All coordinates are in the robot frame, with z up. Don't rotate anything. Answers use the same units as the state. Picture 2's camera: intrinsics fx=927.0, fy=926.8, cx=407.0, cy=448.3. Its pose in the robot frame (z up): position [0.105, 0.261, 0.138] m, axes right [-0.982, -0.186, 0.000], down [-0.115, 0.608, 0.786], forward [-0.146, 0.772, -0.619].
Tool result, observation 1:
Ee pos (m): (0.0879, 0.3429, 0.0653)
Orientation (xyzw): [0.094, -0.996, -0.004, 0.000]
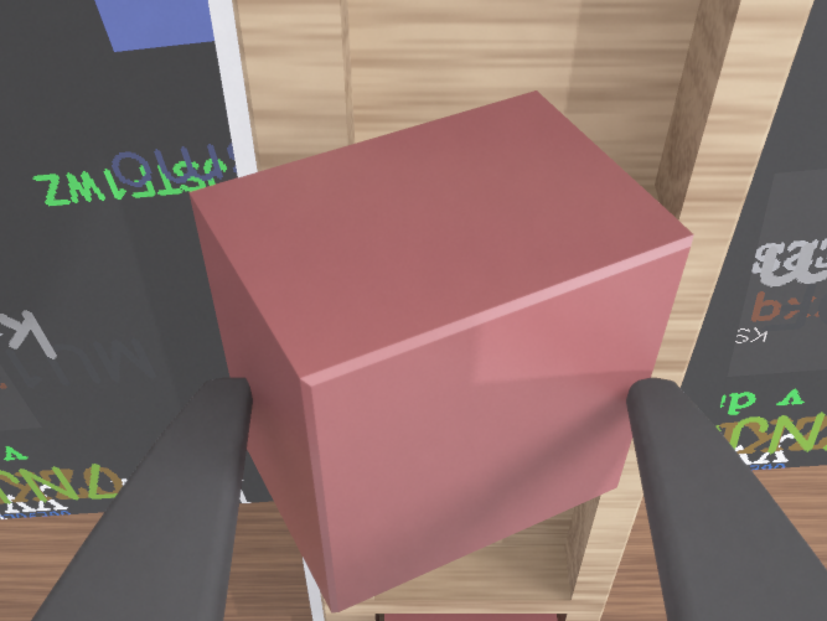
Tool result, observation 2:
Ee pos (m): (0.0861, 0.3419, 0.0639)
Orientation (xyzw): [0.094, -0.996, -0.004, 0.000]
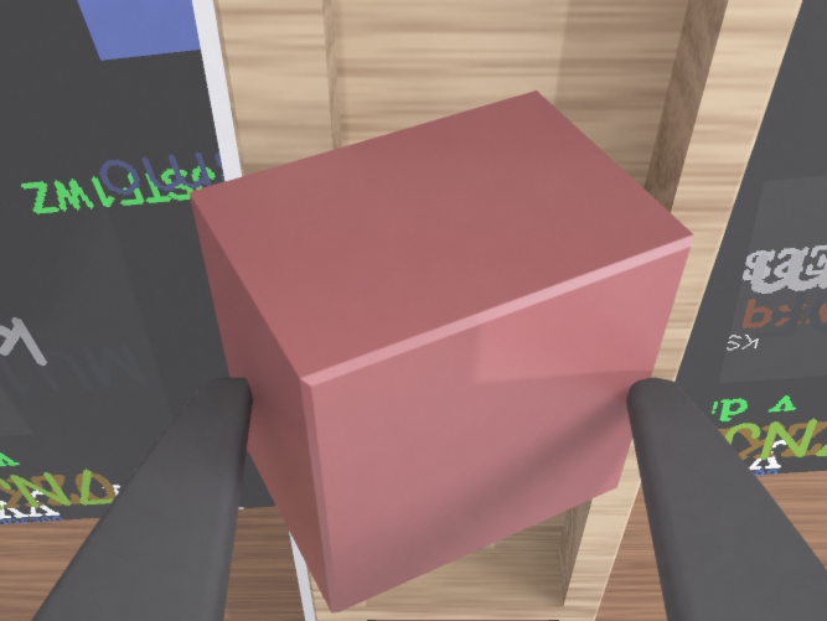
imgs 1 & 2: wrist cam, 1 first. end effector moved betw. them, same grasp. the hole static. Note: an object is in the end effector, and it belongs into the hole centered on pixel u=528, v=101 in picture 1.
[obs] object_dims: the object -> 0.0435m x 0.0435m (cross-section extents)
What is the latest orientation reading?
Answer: [0.094, -0.996, -0.004, 0.000]
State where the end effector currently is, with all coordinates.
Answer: (0.0861, 0.3419, 0.0639)
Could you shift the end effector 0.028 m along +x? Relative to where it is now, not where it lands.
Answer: (0.0280, 0.0000, 0.0000)
